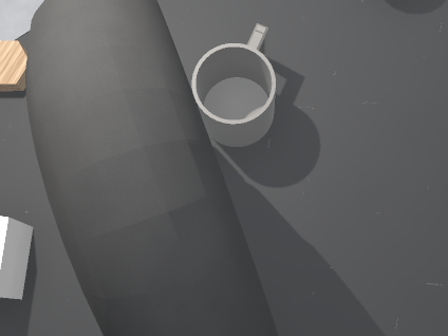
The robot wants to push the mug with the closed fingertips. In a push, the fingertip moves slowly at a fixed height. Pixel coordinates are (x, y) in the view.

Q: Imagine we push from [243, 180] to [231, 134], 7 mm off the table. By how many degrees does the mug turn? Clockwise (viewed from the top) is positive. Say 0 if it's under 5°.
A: 7
